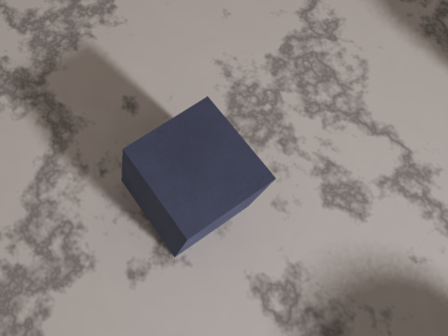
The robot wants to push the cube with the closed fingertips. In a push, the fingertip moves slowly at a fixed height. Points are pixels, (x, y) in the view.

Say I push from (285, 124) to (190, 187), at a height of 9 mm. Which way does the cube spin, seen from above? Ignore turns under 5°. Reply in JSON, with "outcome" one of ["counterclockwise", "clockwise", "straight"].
{"outcome": "straight"}
